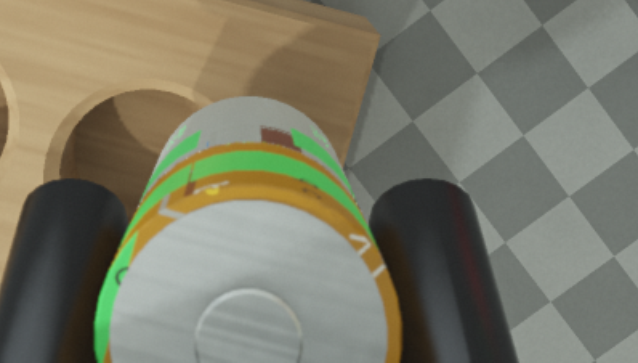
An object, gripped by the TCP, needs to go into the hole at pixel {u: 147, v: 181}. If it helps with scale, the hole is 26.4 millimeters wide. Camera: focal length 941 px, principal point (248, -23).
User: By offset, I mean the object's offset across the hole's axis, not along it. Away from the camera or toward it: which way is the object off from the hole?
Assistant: toward

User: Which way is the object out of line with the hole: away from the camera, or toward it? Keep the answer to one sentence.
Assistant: It is out of line toward the camera.

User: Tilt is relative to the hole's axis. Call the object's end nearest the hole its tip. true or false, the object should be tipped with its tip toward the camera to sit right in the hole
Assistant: true

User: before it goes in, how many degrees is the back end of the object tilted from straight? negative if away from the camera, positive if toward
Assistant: +5.0°

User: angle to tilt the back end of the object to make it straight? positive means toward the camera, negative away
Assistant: -5.0°

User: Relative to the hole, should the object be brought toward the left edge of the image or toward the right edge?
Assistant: It should be brought toward the left edge.

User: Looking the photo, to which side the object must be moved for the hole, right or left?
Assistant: Left
